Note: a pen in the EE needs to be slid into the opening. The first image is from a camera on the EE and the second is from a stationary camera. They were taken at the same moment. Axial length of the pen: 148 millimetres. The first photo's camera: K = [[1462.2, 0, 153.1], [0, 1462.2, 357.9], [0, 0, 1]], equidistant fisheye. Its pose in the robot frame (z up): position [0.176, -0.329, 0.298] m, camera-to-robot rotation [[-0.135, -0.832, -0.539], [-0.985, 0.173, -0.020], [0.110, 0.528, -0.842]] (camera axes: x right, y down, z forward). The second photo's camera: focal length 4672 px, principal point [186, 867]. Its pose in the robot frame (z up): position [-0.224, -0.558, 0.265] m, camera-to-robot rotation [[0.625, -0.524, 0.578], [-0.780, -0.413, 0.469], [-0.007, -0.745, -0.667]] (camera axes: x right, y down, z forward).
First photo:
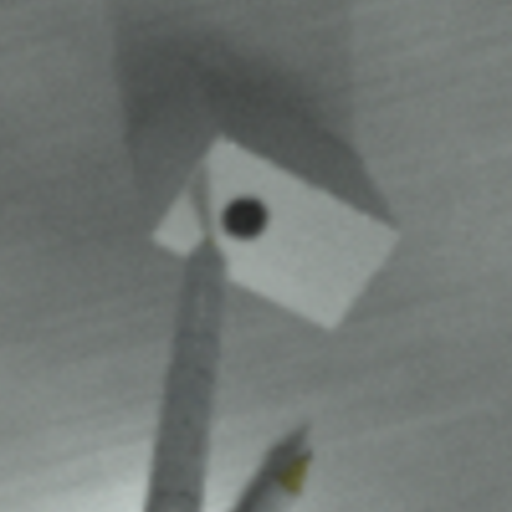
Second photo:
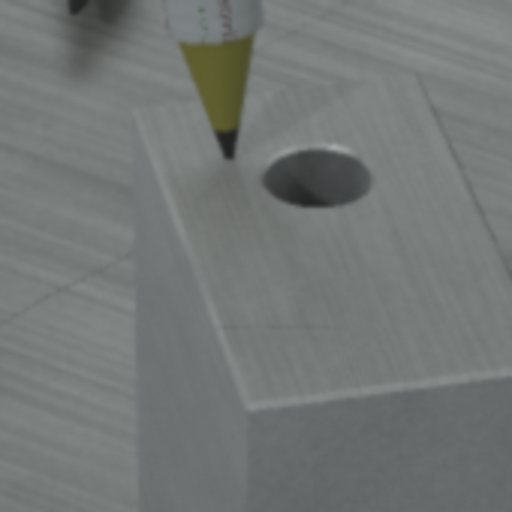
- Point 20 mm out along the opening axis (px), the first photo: [262, 267]
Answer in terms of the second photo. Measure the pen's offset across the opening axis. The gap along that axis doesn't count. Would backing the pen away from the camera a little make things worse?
Yes
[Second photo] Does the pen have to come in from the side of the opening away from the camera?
Yes
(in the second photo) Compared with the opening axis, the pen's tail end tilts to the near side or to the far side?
Far side
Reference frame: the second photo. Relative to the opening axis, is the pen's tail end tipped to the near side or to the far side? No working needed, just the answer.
Far side
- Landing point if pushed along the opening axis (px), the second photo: [229, 160]
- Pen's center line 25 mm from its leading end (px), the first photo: [202, 294]
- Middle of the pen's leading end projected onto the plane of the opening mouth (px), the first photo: [209, 237]
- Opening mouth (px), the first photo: [245, 218]
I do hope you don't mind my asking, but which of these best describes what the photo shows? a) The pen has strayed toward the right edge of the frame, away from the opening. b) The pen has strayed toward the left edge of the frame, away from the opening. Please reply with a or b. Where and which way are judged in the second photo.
b
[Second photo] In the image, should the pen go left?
No
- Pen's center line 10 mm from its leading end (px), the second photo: [217, 47]
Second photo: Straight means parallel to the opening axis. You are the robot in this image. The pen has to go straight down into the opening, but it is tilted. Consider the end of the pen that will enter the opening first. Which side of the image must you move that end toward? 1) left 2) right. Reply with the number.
1
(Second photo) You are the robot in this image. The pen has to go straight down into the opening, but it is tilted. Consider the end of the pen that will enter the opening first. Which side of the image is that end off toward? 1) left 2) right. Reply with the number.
2
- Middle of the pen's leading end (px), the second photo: [229, 158]
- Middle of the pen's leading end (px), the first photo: [210, 237]
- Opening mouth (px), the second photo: [318, 175]
